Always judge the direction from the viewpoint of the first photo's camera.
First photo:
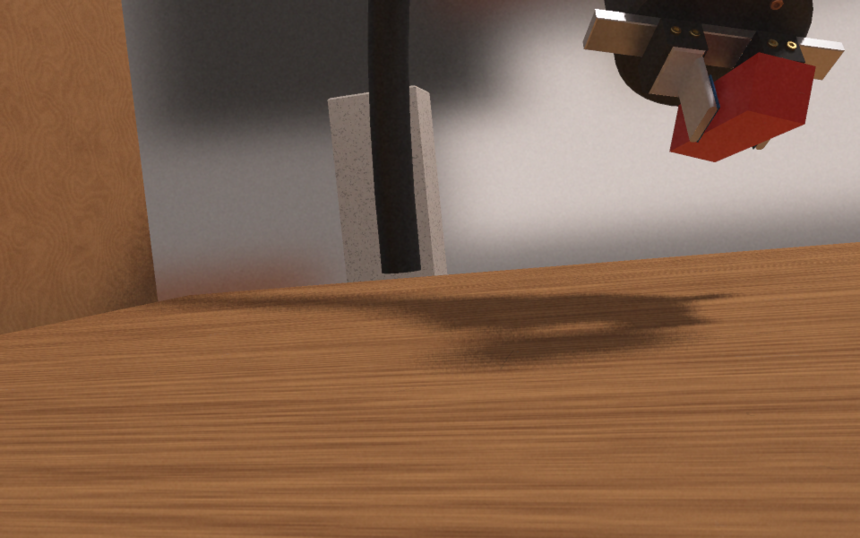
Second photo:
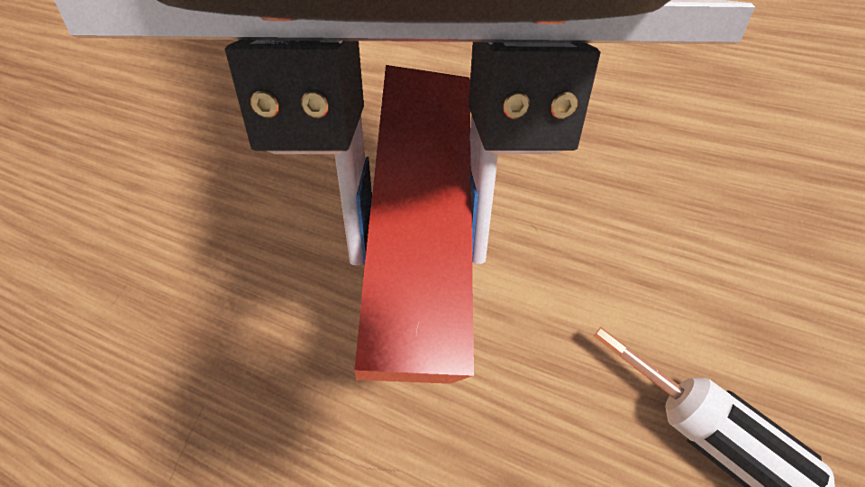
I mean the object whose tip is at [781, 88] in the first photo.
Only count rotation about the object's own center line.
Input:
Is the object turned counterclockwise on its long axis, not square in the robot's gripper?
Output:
No

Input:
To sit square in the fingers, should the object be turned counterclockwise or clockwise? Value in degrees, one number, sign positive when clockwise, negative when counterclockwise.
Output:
-7
